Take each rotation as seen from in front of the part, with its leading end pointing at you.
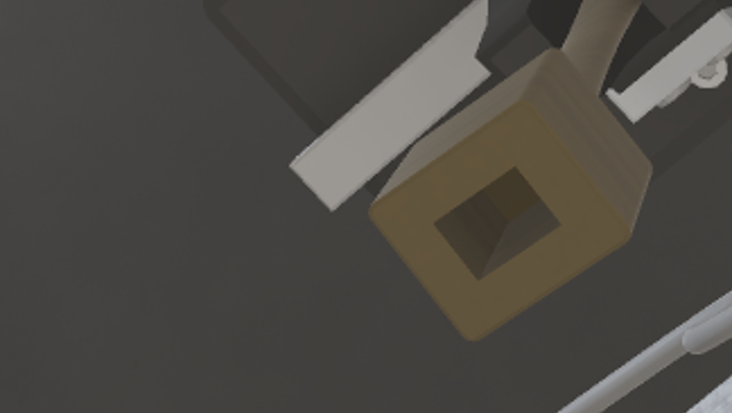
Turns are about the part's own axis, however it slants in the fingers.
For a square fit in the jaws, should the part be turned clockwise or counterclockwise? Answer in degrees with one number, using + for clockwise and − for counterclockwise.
-5
